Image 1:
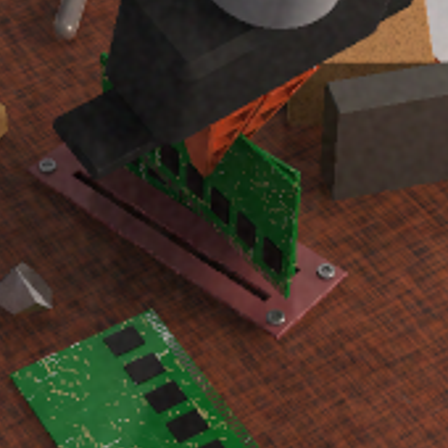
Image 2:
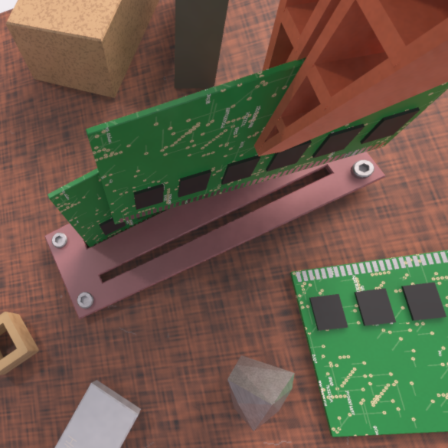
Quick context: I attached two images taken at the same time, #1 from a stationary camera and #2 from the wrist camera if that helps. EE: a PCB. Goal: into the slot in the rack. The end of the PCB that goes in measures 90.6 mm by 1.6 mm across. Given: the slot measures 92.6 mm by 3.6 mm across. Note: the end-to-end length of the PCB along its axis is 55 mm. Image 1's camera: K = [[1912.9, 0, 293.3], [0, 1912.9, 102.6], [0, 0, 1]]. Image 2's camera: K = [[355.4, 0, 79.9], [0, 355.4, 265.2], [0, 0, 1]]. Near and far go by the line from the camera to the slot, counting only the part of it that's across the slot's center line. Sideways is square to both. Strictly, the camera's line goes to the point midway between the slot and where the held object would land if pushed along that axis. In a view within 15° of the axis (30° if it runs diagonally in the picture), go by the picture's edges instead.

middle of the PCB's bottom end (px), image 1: (204, 217)
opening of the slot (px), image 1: (168, 233)
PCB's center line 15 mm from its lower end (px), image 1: (206, 189)
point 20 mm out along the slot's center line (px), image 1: (167, 194)
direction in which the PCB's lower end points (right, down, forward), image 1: [-0.07, 0.71, 0.71]
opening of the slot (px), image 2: (210, 226)
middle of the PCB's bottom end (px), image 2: (241, 185)
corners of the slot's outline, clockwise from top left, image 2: (99, 274), (325, 165), (331, 173), (103, 282)
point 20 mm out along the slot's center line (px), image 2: (216, 207)
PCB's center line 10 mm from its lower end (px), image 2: (249, 171)
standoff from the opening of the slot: 1.31 cm
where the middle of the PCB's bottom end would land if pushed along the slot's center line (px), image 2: (235, 200)
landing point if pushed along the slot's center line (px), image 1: (204, 243)
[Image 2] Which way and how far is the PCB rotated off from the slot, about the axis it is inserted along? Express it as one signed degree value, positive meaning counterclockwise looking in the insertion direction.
-10.1°
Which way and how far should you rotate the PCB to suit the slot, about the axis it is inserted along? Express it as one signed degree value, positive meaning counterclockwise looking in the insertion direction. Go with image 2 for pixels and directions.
+10.1°
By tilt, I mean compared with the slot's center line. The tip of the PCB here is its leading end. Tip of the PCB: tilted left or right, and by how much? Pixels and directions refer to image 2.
Left by 1.6°
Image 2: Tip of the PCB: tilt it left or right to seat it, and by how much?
Right by 1.6°
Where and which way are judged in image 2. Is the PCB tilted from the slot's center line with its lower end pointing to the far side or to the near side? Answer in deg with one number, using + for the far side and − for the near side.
-2.4
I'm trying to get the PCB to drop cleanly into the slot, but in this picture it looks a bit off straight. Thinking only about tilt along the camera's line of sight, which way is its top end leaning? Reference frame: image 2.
Away from the camera
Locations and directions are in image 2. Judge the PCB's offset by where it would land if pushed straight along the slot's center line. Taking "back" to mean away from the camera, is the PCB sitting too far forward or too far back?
too far back
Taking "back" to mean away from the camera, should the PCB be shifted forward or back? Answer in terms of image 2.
forward
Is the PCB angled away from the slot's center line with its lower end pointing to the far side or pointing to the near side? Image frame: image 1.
far side
